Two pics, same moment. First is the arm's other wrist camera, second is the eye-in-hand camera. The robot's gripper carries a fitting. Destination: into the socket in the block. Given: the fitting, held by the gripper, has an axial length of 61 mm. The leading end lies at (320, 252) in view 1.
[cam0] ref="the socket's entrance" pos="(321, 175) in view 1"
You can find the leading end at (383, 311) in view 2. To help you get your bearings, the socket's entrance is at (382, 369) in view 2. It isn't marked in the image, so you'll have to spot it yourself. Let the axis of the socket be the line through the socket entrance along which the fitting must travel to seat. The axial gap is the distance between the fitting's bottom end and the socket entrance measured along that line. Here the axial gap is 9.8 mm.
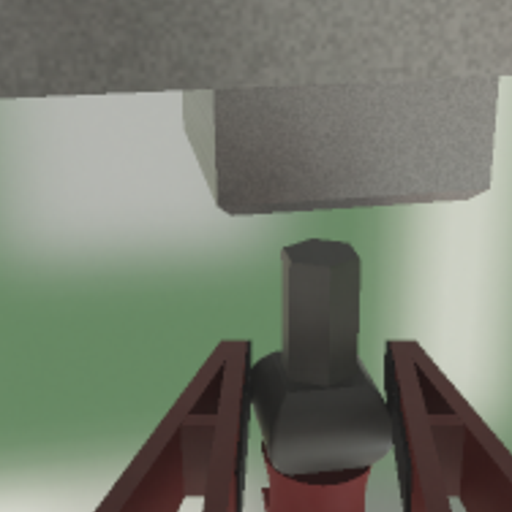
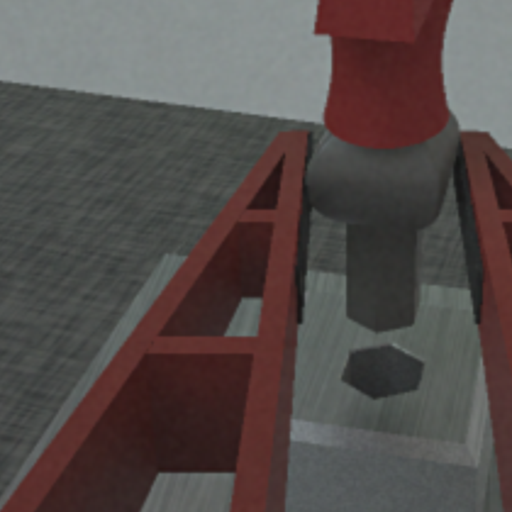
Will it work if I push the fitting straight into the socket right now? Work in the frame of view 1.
Yes. It's lined up and straight, so push it straight in.
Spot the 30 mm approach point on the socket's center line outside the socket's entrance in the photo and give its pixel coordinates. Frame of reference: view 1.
(318, 393)
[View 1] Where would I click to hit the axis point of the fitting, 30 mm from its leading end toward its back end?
(317, 457)
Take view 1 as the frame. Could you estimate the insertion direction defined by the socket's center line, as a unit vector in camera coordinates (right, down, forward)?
[0.00, -0.90, -0.43]
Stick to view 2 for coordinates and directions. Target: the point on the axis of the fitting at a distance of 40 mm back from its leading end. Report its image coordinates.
(387, 25)
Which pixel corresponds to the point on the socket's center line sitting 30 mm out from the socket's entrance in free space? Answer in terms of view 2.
(385, 174)
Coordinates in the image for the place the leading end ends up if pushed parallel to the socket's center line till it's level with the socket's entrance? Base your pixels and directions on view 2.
(382, 371)
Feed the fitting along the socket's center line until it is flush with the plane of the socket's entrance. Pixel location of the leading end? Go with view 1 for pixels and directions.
(321, 176)
